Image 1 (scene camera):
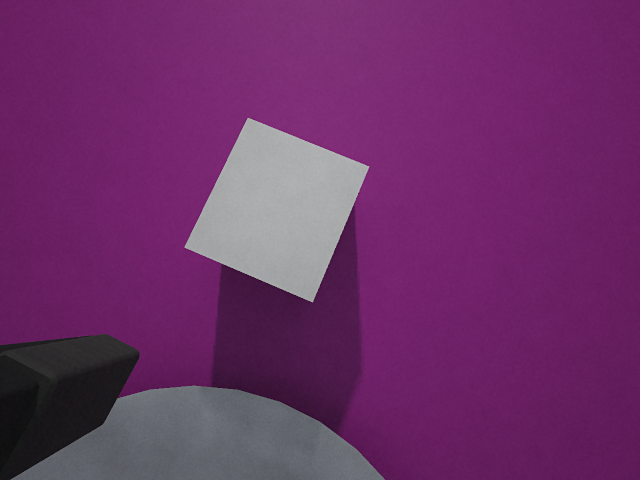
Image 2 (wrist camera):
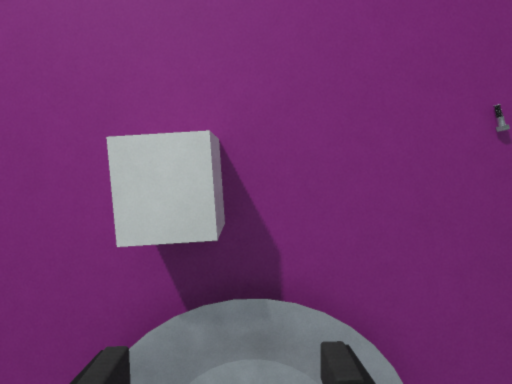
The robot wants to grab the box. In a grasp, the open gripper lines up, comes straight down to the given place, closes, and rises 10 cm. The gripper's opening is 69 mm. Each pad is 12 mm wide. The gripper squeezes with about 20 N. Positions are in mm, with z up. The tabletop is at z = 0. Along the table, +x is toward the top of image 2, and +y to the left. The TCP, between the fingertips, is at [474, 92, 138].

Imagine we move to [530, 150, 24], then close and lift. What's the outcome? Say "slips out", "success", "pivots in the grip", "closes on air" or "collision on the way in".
collision on the way in

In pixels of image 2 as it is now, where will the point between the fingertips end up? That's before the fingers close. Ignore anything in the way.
[152, 189]

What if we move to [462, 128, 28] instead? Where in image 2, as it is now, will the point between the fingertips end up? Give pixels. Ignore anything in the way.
[185, 288]

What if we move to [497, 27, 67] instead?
[349, 250]

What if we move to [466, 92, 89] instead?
[232, 322]

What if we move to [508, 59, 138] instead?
[316, 271]

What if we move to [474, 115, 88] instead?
[188, 306]

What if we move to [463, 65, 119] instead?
[294, 361]

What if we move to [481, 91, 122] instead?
[230, 322]

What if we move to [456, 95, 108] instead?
[224, 361]
